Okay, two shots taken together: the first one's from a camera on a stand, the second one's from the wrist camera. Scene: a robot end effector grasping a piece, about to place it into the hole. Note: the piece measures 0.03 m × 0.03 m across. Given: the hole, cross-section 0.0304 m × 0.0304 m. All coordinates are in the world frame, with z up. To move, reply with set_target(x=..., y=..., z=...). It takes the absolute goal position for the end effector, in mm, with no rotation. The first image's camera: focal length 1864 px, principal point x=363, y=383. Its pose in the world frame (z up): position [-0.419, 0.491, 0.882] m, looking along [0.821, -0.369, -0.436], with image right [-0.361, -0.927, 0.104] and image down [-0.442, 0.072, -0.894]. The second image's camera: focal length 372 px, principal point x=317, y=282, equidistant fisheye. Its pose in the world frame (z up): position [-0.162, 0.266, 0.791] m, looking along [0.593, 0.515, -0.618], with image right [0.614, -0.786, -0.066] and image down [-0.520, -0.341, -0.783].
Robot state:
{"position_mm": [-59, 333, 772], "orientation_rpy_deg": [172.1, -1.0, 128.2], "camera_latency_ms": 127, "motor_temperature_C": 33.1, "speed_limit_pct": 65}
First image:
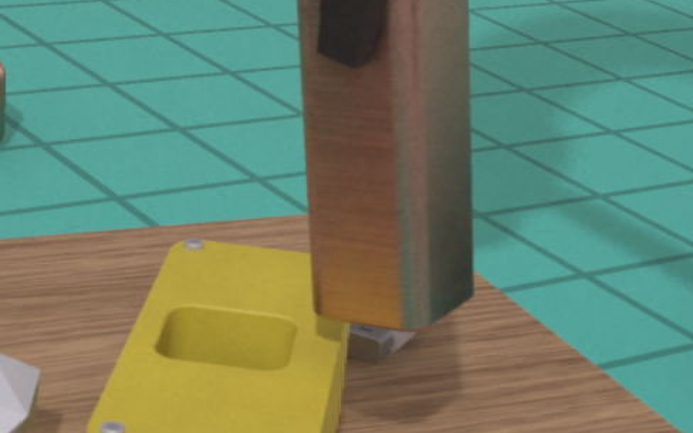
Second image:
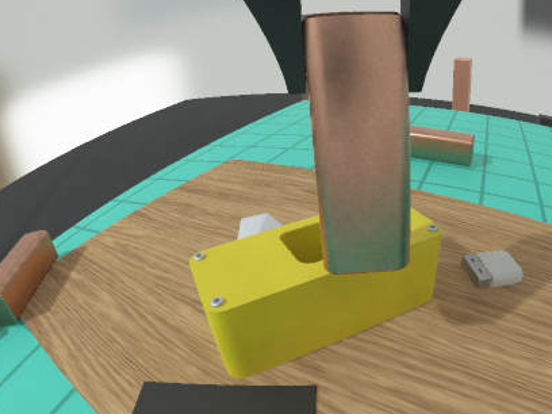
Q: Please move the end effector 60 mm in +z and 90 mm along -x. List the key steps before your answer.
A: Now at [-59, 333, 772]
Move by [-90, 0, 60]
x: -59 - 90 = -149
y: 333 + 0 = 333
z: 772 + 60 = 832
So: set_target(x=-149, y=333, z=832)
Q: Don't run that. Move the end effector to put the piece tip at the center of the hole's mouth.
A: set_target(x=-44, y=367, z=760)
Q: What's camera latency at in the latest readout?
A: 127 ms
